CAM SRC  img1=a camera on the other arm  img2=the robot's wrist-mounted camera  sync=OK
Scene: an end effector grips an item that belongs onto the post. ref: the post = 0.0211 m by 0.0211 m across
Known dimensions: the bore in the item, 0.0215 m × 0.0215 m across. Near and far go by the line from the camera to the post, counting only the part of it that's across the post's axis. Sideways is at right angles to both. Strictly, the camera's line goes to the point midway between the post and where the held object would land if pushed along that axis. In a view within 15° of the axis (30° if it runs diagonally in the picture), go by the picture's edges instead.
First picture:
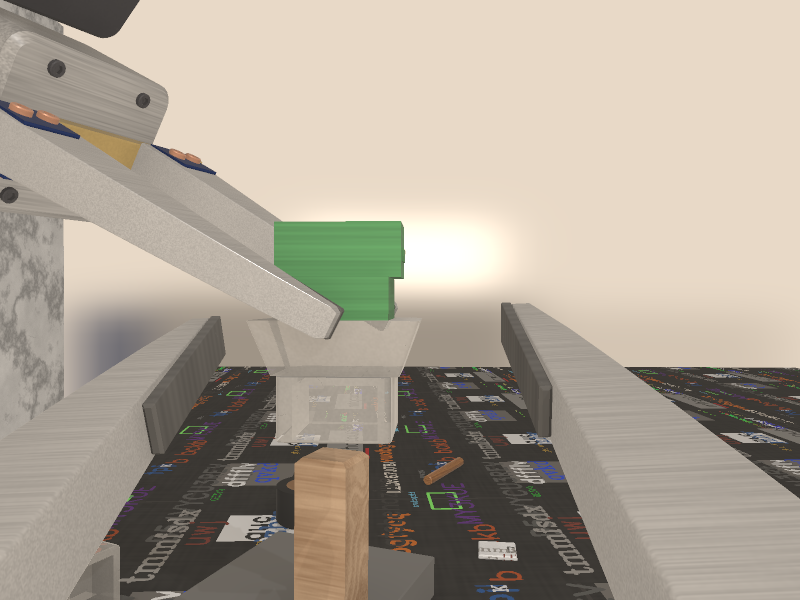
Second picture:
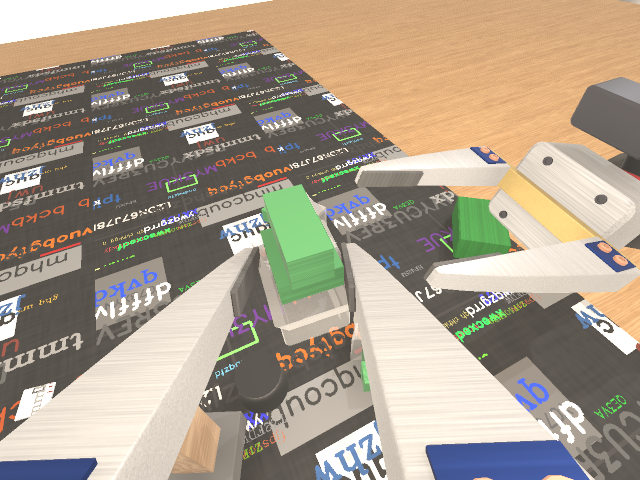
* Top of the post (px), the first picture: (332, 454)
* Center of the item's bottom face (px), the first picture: (340, 431)
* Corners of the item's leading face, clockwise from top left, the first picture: (273, 442), (298, 421), (398, 422), (391, 444)
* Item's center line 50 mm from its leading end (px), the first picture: (341, 243)
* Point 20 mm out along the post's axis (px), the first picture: (333, 402)
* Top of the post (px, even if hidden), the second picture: (155, 420)
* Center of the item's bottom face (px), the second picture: (309, 307)
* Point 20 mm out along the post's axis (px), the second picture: (134, 405)
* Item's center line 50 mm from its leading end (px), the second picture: (296, 229)
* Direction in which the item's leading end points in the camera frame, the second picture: [0.06, 0.67, 0.74]
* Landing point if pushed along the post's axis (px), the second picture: (312, 334)
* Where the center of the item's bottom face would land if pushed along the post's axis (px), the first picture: (340, 528)

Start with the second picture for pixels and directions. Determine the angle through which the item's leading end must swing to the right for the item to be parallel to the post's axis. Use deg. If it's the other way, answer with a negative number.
-1

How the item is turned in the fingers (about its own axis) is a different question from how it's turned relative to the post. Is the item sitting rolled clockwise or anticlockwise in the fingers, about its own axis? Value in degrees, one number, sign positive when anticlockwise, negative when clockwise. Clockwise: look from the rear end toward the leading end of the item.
+18

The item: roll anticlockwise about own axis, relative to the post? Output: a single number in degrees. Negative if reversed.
+18

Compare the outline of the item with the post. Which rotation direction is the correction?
Clockwise

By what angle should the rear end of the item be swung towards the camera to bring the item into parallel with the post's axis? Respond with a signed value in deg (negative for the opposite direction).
0
